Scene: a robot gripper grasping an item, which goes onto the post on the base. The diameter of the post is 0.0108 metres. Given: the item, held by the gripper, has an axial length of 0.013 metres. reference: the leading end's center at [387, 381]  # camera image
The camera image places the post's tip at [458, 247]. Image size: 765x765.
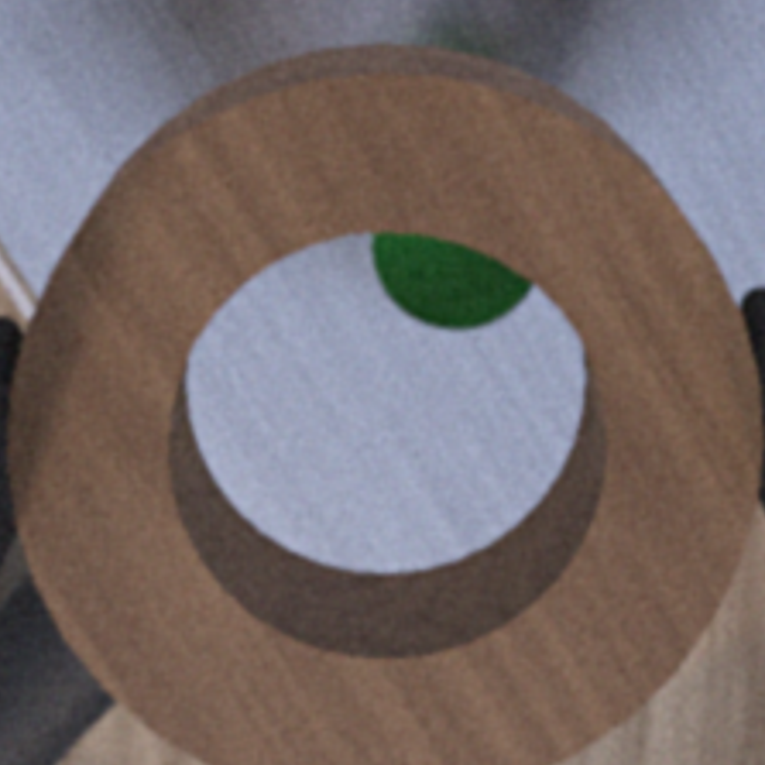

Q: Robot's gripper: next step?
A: Swing the item's tail end 4 degrees down in the image, pivoting on its leading end. Move the item 4.6 mm right. Then push it straight on.
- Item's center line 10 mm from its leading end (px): [388, 429]
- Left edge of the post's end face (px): [371, 248]
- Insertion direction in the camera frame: [-0.07, -0.21, 0.97]
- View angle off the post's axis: 14 degrees
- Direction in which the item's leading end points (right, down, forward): [-0.08, -0.15, 0.99]
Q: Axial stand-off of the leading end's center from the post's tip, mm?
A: Unclear when looking along the axis: probably 15 to 32 mm. A look from the side would help.
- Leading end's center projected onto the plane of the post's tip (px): [383, 251]
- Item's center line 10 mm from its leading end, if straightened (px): [388, 442]
